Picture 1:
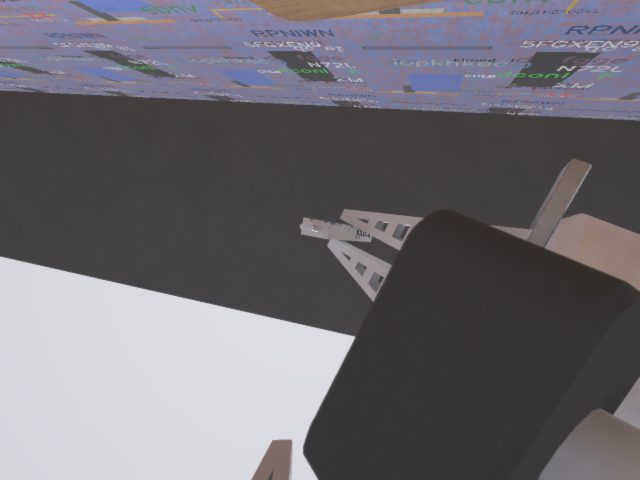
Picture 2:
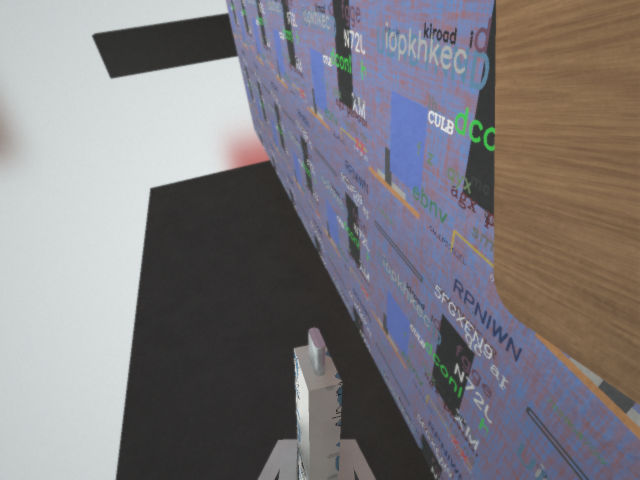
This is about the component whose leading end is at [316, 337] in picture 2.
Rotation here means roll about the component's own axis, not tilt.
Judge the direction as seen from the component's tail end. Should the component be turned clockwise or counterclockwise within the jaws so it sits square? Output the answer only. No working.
Counterclockwise
